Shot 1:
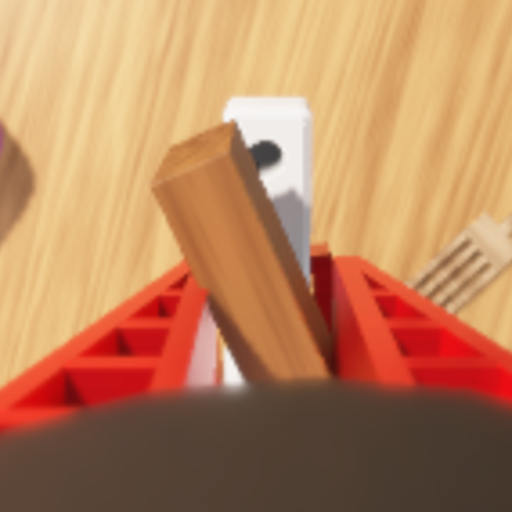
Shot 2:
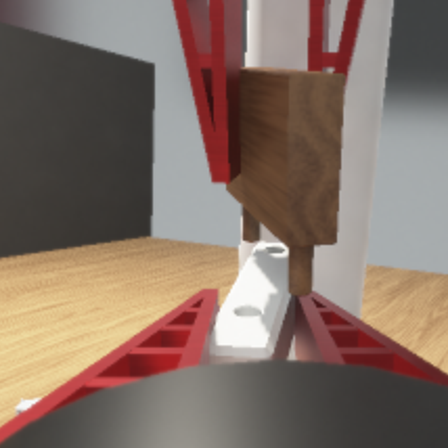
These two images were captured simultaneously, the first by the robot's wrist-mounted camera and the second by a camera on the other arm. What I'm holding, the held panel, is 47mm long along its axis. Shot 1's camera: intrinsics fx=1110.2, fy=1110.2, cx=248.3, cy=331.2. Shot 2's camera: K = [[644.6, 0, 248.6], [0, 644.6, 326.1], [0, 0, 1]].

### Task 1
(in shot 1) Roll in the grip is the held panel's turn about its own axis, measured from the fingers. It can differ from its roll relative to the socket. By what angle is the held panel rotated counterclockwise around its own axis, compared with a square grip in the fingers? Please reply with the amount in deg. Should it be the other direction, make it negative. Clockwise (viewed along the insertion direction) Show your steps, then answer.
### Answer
Across its leading end, its midline runs from (262, 285) to (291, 273)
Square in the fingers, that would run from (261, 279) to (292, 279)
So it's rolled about 24° counterclockwise
So: 24
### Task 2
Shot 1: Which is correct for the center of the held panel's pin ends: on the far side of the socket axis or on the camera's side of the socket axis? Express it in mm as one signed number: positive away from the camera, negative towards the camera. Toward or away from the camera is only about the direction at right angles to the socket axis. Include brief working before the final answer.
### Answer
Shot 1: leading end at (277, 279), socket at (264, 287)
Shot 2: leading end at (272, 263), socket at (263, 276)
Let g be the gap along the axis, d the offset away from shot 1's camera, and s the offset to the right in shot 1
s ≈ 2.1 mm
In shot 1 it looks -1.4 mm out along the axis: 0.29 g + 0.96 d - 0.02 s = -1.4
In shot 2 it looks 3.4 mm out along the axis: 0.94 g - 0.34 d - 0.06 s = 3.4
Solving: g = 2.9 mm, d = -2.3 mm
So: -2.3
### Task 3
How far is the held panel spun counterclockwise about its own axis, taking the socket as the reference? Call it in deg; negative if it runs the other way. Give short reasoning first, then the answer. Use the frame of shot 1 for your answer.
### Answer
Across its leading end, its midline runs from (262, 285) to (291, 273)
Matched to the socket, that would run from (261, 279) to (292, 279)
So it's rolled about 24° counterclockwise
So: 24
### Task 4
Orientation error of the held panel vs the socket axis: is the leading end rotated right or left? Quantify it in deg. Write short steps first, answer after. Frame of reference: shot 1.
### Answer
Leading end at (277, 279)
30 mm back along its center line: (279, 331)
If it were straight, that would be at (277, 335)
The difference has a component of 2.4 px right
At about 6.6 px/mm, that's 2.4 / 6.6 = 0.4 mm
Its tail end leans asin(0.4 / 30) = 1° that way, so its leading end points left
So: 1 deg left
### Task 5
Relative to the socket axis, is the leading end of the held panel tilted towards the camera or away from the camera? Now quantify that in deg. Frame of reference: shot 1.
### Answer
1 deg away
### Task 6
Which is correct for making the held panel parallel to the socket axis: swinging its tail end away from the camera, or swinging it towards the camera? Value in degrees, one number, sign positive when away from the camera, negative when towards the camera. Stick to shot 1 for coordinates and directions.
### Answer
1
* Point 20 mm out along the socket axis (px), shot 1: (263, 322)
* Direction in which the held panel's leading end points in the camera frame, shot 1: [0.01, -0.31, 0.95]
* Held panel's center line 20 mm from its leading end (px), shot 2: (273, 187)
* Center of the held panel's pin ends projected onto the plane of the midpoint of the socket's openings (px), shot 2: (272, 274)
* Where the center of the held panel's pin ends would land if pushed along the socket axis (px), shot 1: (277, 275)
